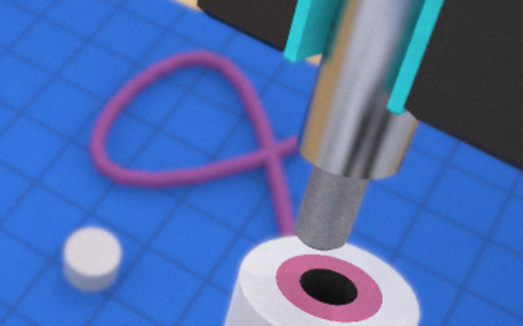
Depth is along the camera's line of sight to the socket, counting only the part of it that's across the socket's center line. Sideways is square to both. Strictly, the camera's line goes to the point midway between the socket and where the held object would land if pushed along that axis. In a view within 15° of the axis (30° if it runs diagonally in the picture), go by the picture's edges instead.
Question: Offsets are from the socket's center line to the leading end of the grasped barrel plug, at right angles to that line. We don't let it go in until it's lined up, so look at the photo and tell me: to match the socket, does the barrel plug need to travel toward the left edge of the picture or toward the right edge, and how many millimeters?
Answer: Toward the right edge, 3 mm

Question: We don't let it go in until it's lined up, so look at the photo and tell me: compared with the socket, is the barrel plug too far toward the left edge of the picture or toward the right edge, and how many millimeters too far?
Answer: Toward the left edge, 3 mm

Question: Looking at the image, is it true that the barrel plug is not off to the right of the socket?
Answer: Yes
